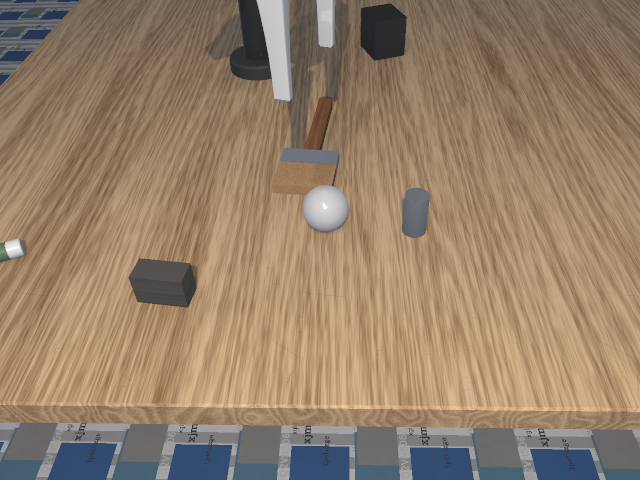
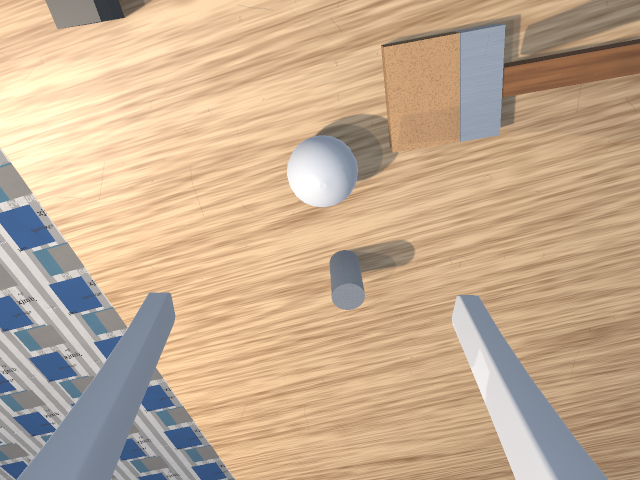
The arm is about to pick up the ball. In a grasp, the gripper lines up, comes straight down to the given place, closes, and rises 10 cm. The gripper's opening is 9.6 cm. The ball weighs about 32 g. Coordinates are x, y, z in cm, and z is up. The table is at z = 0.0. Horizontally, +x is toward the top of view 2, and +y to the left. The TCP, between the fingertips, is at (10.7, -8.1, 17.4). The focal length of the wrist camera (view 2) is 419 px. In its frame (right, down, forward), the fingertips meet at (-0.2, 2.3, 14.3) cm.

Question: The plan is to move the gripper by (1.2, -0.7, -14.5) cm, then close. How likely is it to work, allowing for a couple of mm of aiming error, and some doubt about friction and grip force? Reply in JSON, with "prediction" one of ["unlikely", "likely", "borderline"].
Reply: {"prediction": "unlikely"}

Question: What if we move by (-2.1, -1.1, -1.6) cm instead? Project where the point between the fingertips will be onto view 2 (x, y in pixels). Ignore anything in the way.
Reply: (343, 320)

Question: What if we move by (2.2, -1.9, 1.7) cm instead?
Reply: (383, 283)
